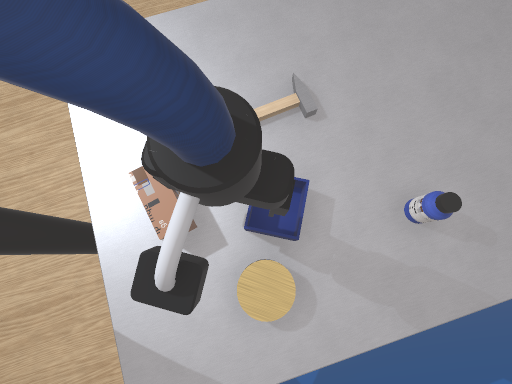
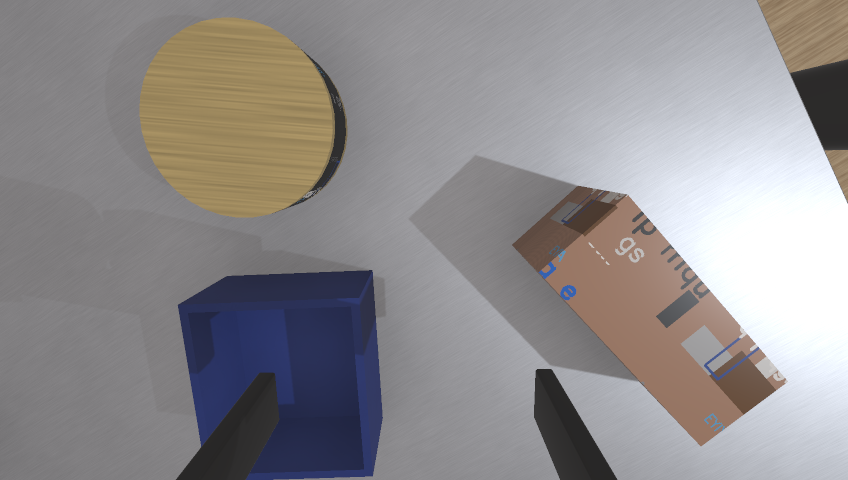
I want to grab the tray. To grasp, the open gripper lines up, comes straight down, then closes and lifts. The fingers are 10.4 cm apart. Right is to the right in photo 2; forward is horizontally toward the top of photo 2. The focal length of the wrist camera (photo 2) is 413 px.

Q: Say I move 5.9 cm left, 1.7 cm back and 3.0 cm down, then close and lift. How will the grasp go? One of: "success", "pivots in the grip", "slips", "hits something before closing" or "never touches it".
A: success
